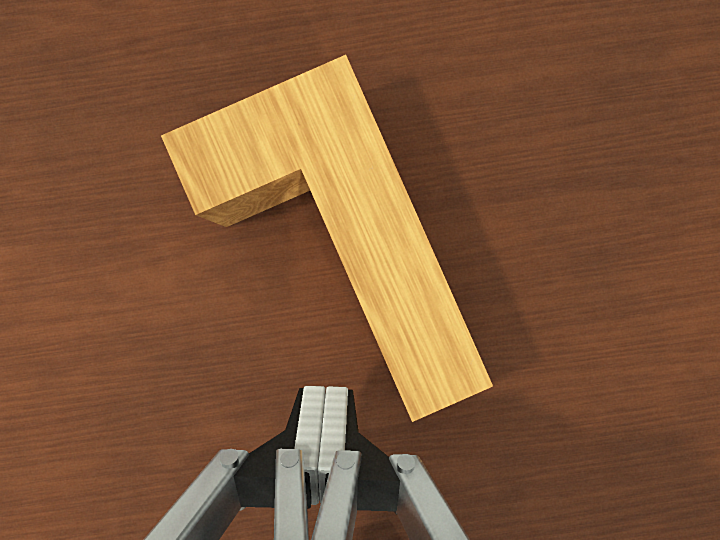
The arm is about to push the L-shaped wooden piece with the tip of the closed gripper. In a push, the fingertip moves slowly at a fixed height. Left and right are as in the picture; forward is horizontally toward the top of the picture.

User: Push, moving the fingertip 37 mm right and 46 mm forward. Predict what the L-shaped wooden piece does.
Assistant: It slides, and turns counterclockwise by about 35° (seen from above).

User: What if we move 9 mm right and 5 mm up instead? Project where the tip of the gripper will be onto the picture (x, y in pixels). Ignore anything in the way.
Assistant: (356, 408)

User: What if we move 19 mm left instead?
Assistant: (266, 404)

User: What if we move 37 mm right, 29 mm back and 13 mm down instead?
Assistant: (439, 481)

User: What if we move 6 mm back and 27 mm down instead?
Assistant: (332, 400)

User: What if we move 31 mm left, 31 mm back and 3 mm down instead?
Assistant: (227, 501)
